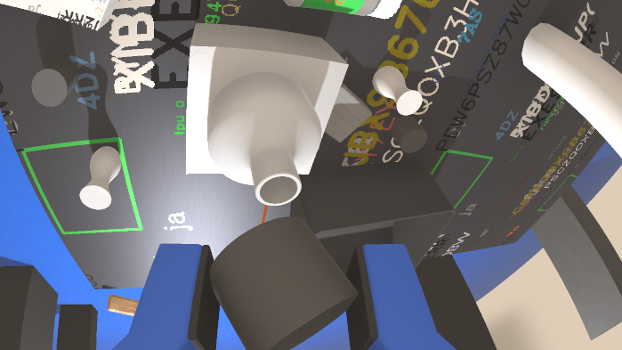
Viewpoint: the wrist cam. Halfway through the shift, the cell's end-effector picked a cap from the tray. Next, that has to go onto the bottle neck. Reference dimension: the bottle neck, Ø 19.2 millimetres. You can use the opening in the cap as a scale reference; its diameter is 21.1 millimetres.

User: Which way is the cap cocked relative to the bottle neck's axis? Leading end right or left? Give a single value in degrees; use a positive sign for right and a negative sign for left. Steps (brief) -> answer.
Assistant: Leading end at (258, 255)
20 mm back along its center line: (308, 331)
If it were straight, that would be at (277, 341)
The difference has a component of 33.0 px right
At about 5.07 px/mm, that's 33.0 / 5.07 = 6.5 mm
Its tail end leans asin(6.5 / 20) = 19° that way, so its leading end points left
Answer: -19
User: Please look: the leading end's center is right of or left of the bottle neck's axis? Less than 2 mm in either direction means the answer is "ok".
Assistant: Left
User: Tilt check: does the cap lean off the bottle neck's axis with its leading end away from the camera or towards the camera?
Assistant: Towards
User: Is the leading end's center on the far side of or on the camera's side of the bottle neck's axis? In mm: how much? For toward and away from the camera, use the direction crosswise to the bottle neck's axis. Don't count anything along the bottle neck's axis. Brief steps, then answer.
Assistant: Leading end at (258, 255), bottle neck at (278, 190)
Gap along the axis ≈ 47.4 mm
Pushed straight on, it lands at (237, 132)
Its miss has a component of 65.6 px towards the camera
Scale that way ≈ 2.04 px/mm
Offset = 65.6 / 2.04 = 32.2 mm
Answer: 32.2 mm to the camera's side
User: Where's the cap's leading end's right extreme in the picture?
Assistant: (306, 227)
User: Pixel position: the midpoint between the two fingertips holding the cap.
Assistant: (282, 266)
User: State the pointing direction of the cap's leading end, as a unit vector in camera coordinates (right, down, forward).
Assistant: [-0.55, -0.73, 0.40]
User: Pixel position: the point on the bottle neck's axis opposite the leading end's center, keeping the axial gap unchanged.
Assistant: (308, 297)
